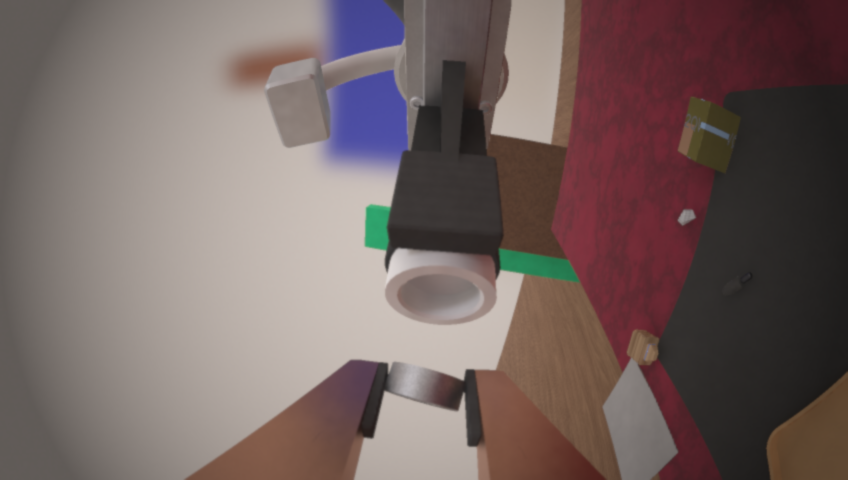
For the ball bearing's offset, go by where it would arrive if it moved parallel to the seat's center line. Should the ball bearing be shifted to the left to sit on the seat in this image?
No
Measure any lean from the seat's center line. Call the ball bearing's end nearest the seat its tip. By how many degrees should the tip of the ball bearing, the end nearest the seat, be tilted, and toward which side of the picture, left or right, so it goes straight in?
12° to the left
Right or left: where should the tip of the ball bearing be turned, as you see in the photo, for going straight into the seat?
left
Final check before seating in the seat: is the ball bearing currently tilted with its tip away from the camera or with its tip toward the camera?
It is tilted with its tip 11° toward the camera.
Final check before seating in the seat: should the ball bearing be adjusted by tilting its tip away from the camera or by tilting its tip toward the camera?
It should be adjusted by tilting its tip 11° away from the camera.
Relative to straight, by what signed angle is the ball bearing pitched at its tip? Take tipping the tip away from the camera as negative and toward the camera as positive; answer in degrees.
+11°
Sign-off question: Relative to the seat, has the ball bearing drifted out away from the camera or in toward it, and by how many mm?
Out away from the camera, 11.2 mm
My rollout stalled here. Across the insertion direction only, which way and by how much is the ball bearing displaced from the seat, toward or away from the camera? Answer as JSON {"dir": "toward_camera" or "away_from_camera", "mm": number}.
{"dir": "away_from_camera", "mm": 11.2}
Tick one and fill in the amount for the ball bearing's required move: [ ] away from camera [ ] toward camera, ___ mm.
Toward camera, 11.2 mm
